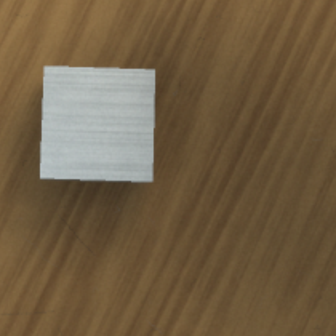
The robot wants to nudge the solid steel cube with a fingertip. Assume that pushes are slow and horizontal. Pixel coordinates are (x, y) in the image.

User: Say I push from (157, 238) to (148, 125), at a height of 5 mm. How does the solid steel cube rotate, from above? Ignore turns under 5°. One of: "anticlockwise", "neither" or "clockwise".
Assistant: anticlockwise
